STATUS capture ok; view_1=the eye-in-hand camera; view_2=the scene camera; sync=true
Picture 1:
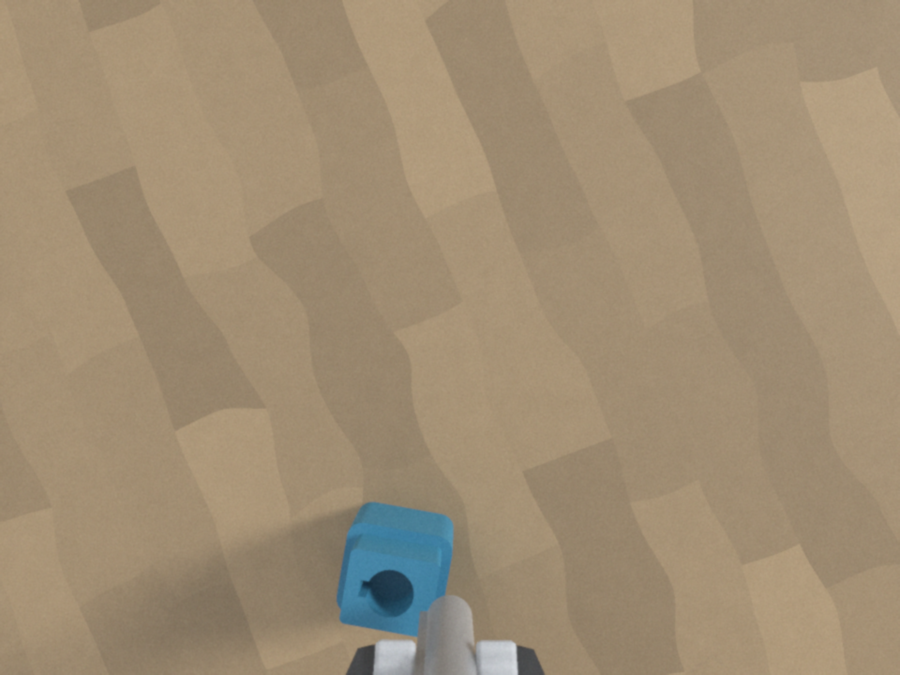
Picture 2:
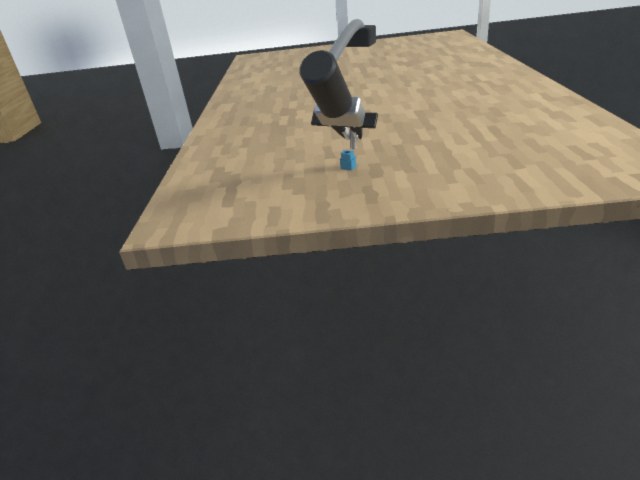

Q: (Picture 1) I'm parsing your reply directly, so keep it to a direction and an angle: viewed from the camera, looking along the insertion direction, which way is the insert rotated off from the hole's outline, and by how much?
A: counterclockwise 10°

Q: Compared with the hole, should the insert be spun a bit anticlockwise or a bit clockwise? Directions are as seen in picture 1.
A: clockwise

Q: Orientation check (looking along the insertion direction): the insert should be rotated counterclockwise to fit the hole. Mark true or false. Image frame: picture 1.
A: False

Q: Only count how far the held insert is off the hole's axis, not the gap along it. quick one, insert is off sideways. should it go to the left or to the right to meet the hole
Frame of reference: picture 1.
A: to the left

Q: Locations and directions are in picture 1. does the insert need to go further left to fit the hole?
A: yes

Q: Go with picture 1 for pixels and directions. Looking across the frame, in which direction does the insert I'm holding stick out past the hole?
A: To the right.
